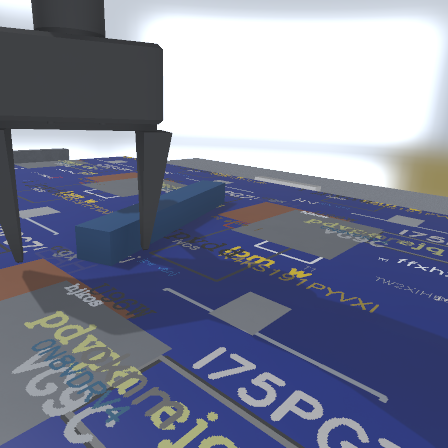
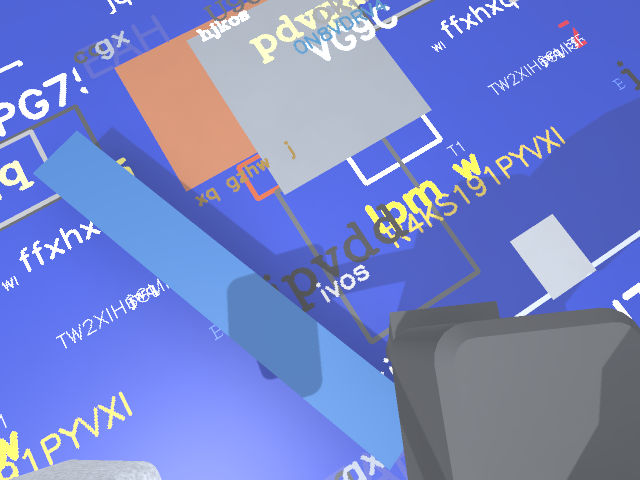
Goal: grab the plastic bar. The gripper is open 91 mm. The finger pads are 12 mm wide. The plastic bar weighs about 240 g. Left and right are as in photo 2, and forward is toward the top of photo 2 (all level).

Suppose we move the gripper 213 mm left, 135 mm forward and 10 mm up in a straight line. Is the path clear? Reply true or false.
false
